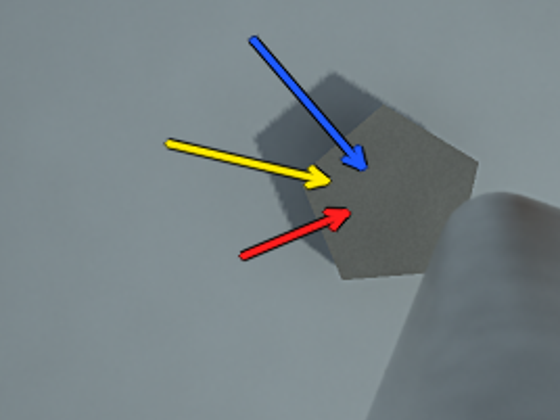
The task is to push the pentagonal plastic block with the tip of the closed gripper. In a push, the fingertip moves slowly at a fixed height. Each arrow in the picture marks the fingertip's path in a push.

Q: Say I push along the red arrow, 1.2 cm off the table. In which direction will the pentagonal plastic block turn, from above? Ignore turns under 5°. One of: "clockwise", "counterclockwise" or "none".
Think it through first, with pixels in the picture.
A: The push goes from (243, 256) to (345, 213).
In the picture, it goes mostly right.
The center of mass is at (387, 196).
The push's line passes through the center of mass.
Pushing right, through the center of mass, slides it with almost no turn.
Answer: none
